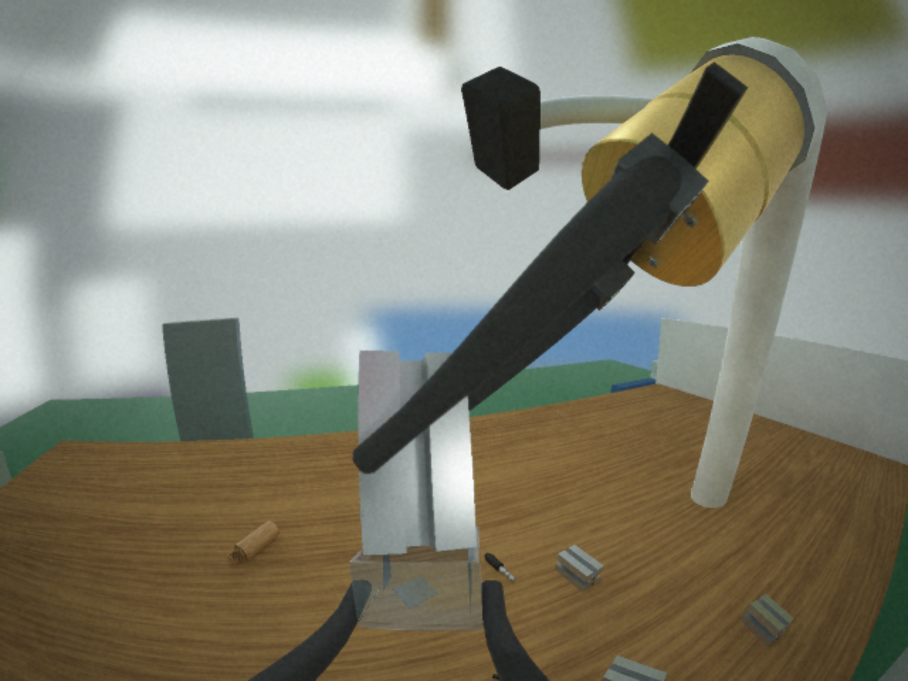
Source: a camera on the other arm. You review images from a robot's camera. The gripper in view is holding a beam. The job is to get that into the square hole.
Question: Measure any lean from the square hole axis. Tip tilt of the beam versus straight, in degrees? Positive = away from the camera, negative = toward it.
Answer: -7°
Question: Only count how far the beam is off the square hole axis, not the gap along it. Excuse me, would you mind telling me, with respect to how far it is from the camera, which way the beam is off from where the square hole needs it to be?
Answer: Too near the camera
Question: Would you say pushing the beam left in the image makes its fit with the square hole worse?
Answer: Yes
